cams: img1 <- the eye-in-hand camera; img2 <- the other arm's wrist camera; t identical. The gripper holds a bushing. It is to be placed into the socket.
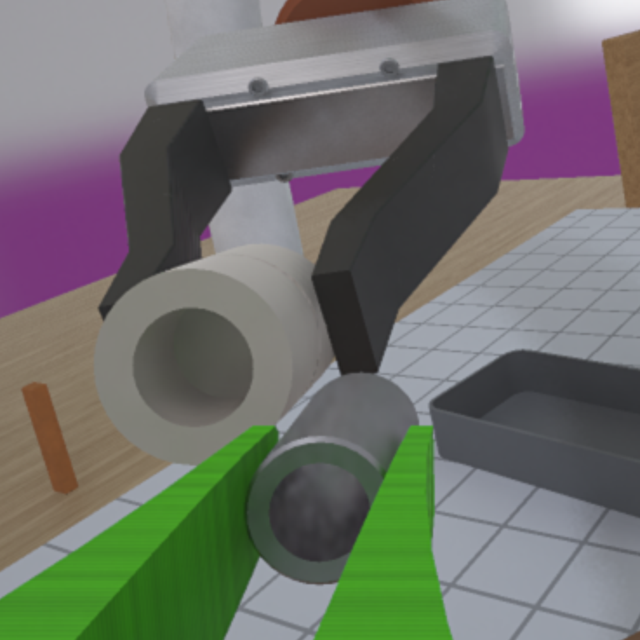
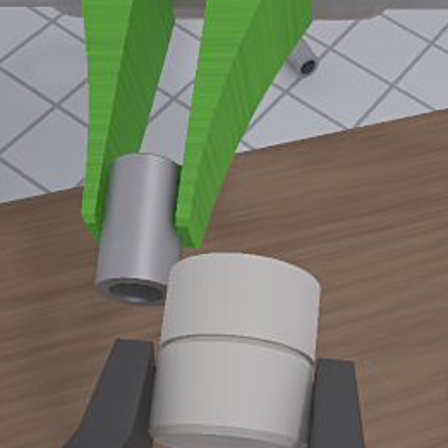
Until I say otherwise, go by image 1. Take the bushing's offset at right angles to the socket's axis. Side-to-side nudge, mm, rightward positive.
-23 mm

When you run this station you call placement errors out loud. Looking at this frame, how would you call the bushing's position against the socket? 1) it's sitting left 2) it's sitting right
2

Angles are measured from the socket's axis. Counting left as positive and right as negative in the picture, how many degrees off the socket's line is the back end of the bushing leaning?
-2.6°

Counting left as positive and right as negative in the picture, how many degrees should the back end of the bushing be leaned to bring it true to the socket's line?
2.6°

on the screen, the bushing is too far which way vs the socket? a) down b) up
a

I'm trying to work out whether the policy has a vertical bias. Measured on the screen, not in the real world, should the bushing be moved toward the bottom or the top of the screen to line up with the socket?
Top

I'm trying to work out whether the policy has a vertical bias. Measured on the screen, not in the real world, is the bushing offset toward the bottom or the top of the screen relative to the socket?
Bottom
